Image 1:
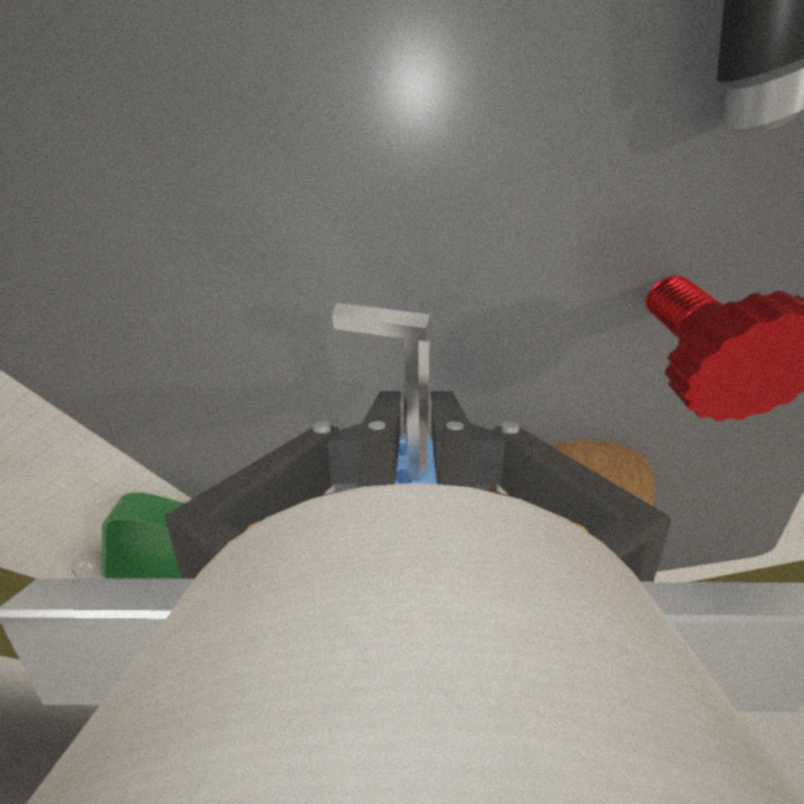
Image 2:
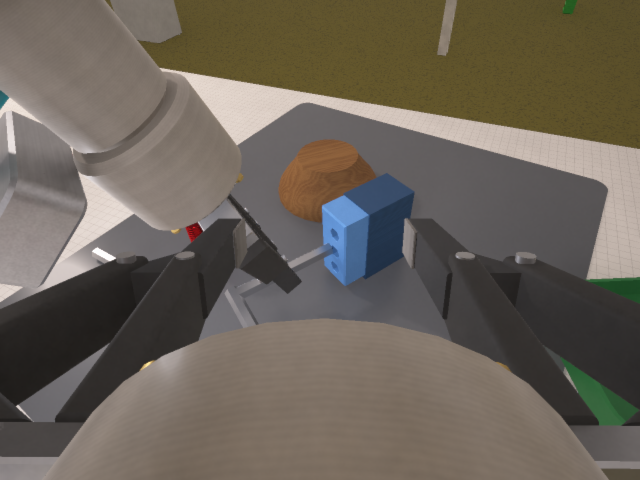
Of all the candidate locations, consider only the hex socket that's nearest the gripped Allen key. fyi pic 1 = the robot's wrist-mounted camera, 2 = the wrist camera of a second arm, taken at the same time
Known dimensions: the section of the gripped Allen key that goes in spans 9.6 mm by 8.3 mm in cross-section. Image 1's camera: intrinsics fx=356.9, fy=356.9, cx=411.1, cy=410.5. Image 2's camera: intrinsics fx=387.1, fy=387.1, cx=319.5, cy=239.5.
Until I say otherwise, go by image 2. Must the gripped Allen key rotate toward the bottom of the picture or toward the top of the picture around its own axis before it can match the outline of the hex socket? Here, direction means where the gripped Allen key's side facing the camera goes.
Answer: Up
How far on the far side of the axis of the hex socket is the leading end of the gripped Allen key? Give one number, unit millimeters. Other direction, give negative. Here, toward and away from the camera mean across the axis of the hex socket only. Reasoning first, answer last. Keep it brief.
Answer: Image 2: leading end at (330, 248), hex socket at (334, 251)
Image 1: leading end at (416, 474), hex socket at (405, 475)
Let g be the gap along the axis, d the offset away from image 2's camera, and s the offset downward in image 2
s ≈ -4.0 mm
In image 2 it looks 1.7 mm out along the axis: 0.91 g + 0.41 d = 1.7
In image 1 it looks 5.4 mm across the axis (right is positive): 0.69 d - 0.72 s = 5.4
Solving: g = 0.2 mm, d = 3.7 mm
Answer: +3.7
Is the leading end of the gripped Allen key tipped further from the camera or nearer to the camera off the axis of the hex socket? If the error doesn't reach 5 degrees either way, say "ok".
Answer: ok
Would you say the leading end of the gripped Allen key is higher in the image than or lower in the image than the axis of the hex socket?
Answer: Higher
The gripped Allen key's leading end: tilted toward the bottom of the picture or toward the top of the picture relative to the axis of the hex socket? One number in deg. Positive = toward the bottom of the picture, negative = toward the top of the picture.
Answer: +1
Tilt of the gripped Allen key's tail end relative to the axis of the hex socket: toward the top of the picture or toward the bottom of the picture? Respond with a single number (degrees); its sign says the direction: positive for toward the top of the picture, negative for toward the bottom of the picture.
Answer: +1
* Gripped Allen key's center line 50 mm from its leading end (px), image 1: (415, 390)
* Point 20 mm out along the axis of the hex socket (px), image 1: (402, 446)
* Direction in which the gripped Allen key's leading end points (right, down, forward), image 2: [0.84, -0.40, 0.37]
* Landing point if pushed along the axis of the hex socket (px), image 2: (330, 248)
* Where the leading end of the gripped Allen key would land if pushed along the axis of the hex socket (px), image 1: (416, 474)
